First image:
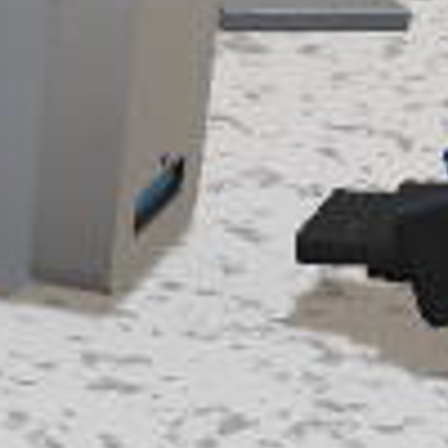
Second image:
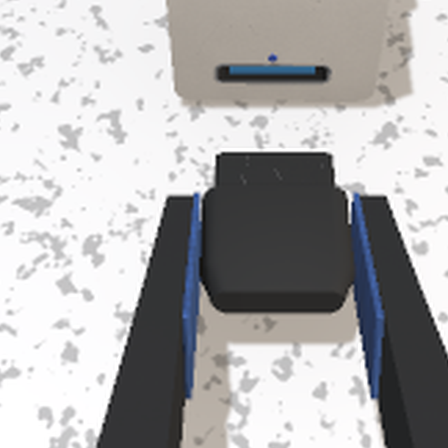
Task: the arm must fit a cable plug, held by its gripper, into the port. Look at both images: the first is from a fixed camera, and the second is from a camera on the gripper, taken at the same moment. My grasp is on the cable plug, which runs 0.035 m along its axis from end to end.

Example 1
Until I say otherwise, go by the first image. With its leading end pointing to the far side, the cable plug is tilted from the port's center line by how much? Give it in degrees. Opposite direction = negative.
+2.1
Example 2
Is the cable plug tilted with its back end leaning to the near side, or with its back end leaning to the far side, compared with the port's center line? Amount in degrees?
Near side, 2.1 degrees
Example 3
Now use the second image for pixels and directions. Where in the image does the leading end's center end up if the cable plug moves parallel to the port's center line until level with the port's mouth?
(273, 74)
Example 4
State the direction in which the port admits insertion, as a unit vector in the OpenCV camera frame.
[0.01, -0.76, 0.65]
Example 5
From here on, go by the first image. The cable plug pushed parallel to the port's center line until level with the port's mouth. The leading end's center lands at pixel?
(159, 196)
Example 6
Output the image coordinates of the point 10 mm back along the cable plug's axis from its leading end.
(383, 229)
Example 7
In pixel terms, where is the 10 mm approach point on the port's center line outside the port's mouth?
(226, 207)
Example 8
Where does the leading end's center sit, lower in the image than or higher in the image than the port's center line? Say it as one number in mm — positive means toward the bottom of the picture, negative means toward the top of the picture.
0
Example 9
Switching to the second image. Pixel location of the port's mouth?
(272, 74)
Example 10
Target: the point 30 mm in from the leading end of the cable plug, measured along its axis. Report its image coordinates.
(277, 279)
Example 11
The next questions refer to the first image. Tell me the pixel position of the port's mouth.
(159, 195)
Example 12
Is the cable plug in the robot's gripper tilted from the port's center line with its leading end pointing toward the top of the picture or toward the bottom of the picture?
Down
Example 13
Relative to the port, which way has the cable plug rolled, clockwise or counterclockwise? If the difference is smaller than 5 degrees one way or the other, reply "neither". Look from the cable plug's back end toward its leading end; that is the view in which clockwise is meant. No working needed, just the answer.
neither
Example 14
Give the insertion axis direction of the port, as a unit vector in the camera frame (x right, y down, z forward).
[-0.97, -0.17, 0.16]
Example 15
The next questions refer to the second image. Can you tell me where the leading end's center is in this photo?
(274, 159)
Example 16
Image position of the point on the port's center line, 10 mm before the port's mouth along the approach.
(272, 109)
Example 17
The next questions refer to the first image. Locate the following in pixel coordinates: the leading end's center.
(315, 225)
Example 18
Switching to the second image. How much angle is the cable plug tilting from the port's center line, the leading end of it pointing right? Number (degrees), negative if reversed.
-0.7
